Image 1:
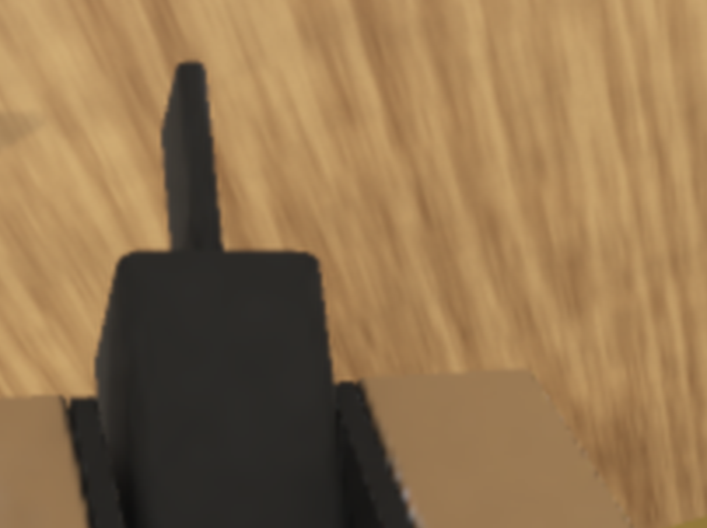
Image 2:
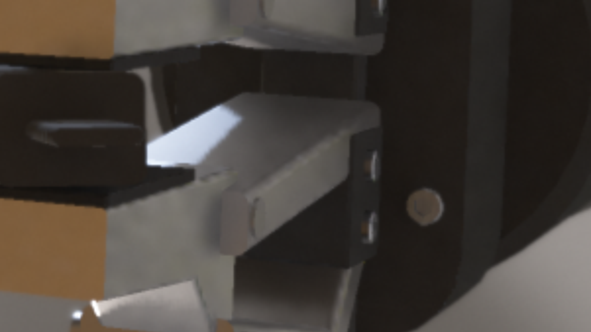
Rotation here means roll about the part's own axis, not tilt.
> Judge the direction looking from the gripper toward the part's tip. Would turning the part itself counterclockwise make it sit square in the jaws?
yes
